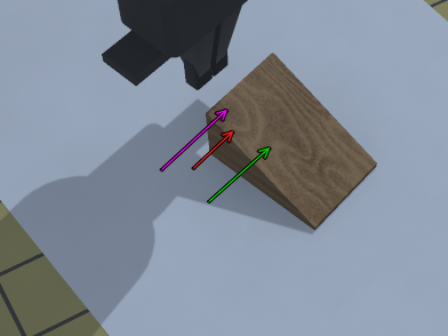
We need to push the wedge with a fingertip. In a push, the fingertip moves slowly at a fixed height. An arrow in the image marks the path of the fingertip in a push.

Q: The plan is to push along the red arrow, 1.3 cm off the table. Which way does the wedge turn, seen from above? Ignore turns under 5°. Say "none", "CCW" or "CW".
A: CW
